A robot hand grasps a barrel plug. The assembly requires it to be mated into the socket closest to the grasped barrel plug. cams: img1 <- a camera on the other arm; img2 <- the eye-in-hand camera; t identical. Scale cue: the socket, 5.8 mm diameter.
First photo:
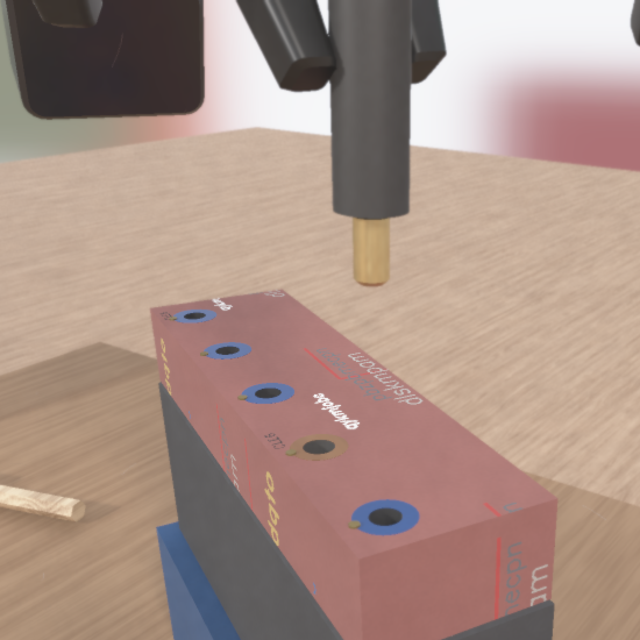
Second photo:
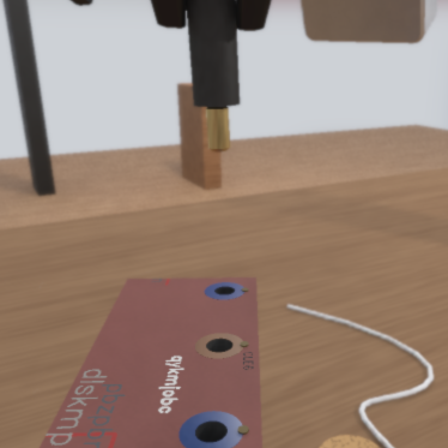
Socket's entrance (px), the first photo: [385, 517]
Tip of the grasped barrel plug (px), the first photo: [371, 283]
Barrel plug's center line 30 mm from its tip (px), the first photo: [370, 71]
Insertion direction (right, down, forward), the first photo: [-0.02, 0.90, 0.43]
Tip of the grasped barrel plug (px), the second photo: [219, 150]
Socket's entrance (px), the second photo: [224, 290]
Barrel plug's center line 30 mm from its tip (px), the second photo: [211, 18]
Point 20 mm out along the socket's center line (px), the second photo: [222, 222]
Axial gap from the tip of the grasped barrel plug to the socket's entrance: 39.8 mm
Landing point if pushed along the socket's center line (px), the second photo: [224, 295]
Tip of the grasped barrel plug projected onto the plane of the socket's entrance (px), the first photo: [378, 509]

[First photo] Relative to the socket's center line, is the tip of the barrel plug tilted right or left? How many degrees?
Left, 1 degree

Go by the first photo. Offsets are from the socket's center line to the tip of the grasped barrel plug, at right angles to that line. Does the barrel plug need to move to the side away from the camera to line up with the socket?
No

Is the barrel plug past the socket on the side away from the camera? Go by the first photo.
Yes

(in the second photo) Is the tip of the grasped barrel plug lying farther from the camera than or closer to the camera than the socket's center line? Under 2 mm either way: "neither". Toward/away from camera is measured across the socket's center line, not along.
Closer
